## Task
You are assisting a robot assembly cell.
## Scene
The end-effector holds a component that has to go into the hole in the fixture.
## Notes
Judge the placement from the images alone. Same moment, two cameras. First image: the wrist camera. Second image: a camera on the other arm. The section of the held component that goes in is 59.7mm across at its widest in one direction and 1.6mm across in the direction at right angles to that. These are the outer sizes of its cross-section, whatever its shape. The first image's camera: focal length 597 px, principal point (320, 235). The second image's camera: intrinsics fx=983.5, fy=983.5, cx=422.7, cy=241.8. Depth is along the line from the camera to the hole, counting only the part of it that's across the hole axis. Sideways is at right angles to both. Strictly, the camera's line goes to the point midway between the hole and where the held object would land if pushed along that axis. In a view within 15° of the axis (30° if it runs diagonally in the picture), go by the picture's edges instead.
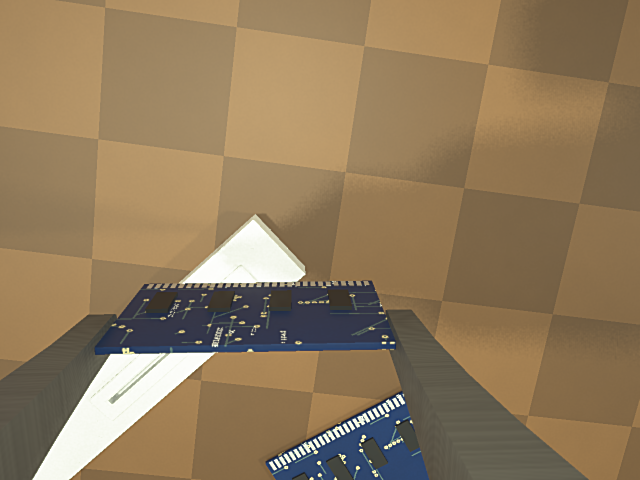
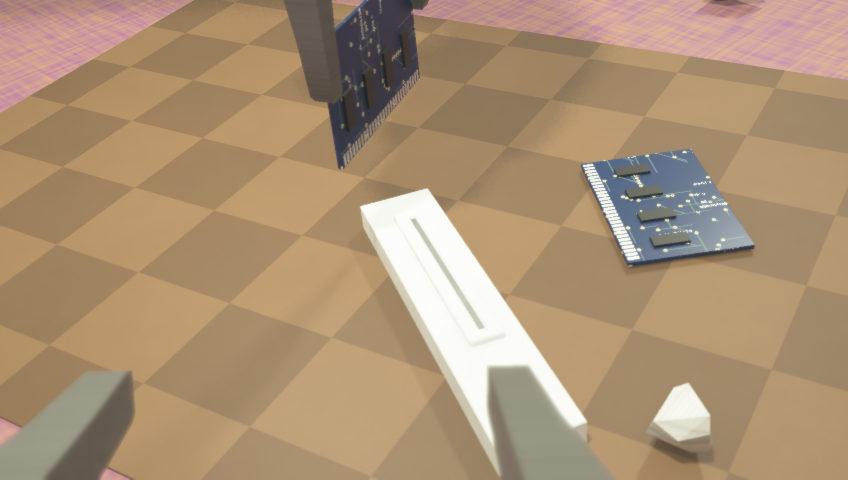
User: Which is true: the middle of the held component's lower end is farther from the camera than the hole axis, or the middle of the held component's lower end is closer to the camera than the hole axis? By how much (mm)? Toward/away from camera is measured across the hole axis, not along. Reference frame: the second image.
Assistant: farther, 40.4 mm

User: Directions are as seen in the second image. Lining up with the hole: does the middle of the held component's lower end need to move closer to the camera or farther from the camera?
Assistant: closer

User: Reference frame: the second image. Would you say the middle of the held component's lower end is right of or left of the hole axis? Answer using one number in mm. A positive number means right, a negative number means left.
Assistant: -14.0

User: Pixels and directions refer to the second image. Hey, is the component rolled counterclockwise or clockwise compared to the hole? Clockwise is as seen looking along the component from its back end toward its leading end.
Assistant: clockwise

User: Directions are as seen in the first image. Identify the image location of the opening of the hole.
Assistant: (174, 346)

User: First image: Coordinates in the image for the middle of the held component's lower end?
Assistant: (259, 284)

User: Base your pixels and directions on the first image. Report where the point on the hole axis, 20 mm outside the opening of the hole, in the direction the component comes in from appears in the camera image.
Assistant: (160, 374)

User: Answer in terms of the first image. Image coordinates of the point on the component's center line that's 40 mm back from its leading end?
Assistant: (246, 348)

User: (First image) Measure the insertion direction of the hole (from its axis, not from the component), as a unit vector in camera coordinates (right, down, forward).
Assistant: [-0.04, -0.24, 0.97]

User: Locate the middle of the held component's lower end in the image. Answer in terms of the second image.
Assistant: (382, 120)

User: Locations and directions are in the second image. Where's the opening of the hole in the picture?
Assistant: (444, 267)

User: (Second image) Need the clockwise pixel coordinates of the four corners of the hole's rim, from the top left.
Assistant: (410, 218), (416, 216), (484, 325), (478, 327)

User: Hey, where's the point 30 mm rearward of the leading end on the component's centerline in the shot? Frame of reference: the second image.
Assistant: (370, 32)

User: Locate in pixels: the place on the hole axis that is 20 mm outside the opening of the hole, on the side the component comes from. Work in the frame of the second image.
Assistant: (439, 213)

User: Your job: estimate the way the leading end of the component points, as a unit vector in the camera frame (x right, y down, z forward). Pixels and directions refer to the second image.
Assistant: [0.09, 0.80, 0.59]

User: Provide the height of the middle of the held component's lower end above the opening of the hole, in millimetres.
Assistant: 30.2 mm

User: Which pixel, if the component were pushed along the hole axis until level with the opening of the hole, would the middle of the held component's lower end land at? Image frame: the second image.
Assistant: (392, 199)

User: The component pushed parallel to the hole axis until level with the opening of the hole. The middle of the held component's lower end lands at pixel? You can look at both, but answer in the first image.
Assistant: (265, 254)
